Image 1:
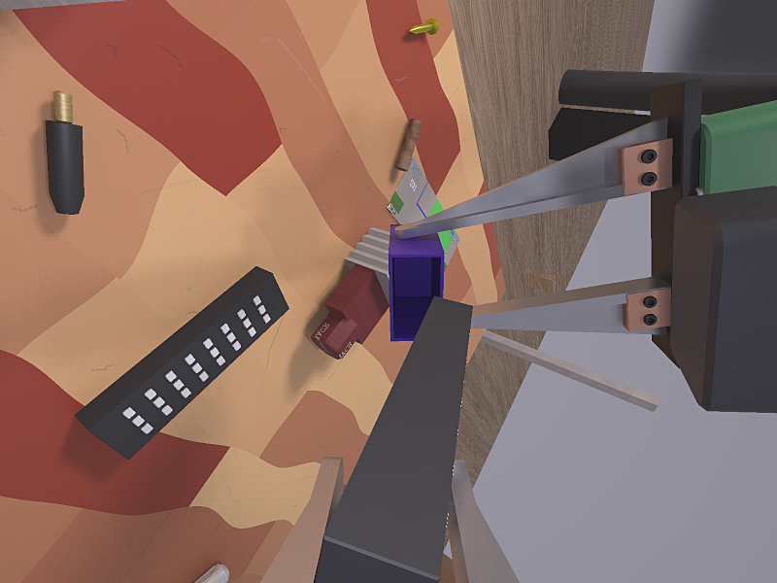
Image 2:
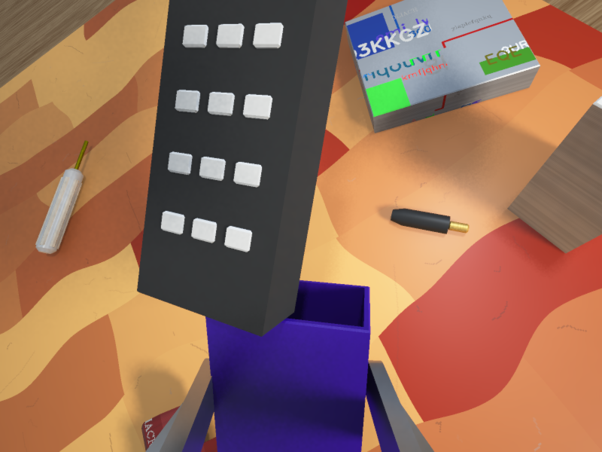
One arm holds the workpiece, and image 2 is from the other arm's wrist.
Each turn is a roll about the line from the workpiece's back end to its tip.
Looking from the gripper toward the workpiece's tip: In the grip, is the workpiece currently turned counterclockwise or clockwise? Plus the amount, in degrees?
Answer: Clockwise, 11°
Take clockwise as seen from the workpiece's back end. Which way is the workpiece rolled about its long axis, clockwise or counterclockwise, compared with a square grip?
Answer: Clockwise
